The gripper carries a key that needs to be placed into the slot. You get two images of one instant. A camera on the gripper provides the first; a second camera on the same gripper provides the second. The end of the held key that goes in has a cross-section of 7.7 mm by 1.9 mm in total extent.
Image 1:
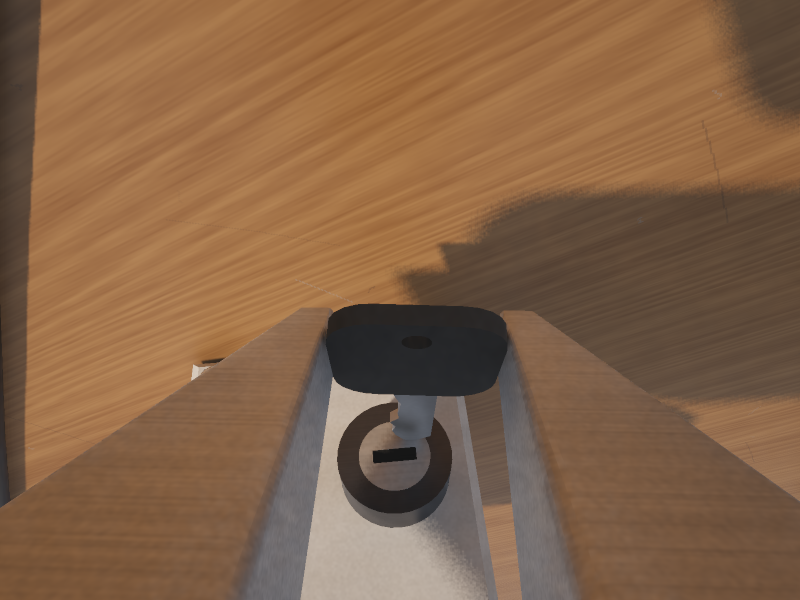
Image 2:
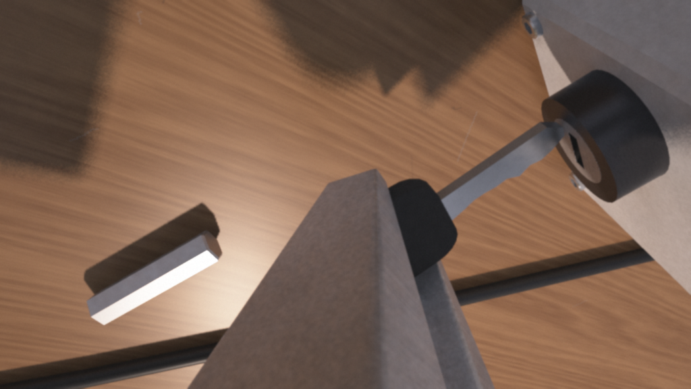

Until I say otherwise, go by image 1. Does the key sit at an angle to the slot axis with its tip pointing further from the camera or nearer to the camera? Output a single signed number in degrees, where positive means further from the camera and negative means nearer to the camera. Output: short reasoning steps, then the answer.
Tip at (410, 435)
30 mm back along its center line: (414, 375)
If it were straight, that would be at (411, 358)
The difference has a component of 16.7 px nearer to the camera
At about 5.77 px/mm, that's 16.7 / 5.77 = 2.9 mm
Its rear end leans asin(2.9 / 30) = 6° that way, so its tip points further from the camera
Final answer: 6
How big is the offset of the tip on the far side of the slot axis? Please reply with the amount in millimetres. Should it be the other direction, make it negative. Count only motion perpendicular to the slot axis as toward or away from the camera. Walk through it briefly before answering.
Image 1: tip at (410, 435), slot at (394, 455)
Image 2: tip at (560, 128), slot at (576, 150)
Let g be the gap along the axis, d the offset away from image 1's camera, and s the offset to the right in image 1
s ≈ 3.0 mm
In image 1 it looks 3.7 mm out along the axis: 0.35 g + 0.93 d - 0.03 s = 3.7
In image 2 it looks 0.2 mm out along the axis: 0.96 g + 0.16 d - 0.22 s = 0.2
Solving: g = 0.2 mm, d = 4.0 mm
Final answer: 4.0
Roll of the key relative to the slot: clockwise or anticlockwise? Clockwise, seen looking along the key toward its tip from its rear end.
Clockwise
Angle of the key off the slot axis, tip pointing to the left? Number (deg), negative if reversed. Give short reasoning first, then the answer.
Tip at (410, 435)
30 mm back along its center line: (414, 375)
If it were straight, that would be at (411, 358)
The difference has a component of 2.3 px to the right
At about 6.54 px/mm, that's 2.3 / 6.54 = 0.4 mm
Its rear end leans asin(0.4 / 30) = 1° that way, so its tip points to the left
Final answer: 1
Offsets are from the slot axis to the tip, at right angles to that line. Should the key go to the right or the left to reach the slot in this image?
The left
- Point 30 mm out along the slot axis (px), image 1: (391, 382)
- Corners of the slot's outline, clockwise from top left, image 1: (372, 450), (415, 446), (417, 459), (373, 463)
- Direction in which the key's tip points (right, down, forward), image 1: [-0.01, 0.49, 0.87]
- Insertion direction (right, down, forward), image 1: [0.01, 0.57, 0.82]
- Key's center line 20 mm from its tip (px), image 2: (468, 191)
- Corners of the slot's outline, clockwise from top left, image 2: (568, 131), (576, 138), (585, 169), (576, 161)
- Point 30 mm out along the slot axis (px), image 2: (432, 234)
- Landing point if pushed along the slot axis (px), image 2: (561, 127)
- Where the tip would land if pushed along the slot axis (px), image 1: (410, 435)
